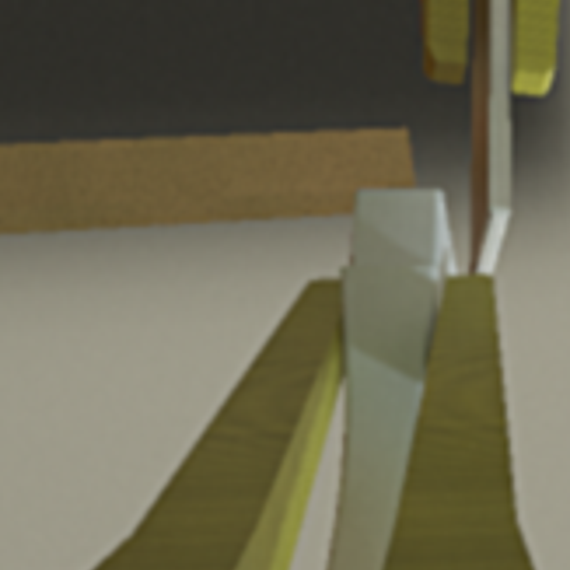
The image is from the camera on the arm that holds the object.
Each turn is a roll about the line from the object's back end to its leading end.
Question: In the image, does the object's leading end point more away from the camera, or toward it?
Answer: Away
